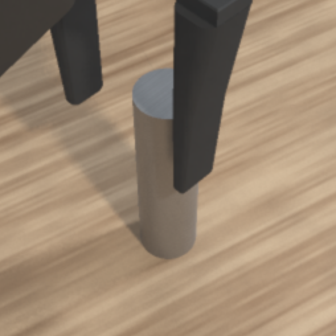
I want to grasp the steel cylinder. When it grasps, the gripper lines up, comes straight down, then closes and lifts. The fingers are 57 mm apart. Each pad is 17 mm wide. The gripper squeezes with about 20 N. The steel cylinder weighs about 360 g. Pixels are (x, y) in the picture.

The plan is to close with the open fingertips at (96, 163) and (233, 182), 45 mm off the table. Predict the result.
It's held firmly, and lifts cleanly.
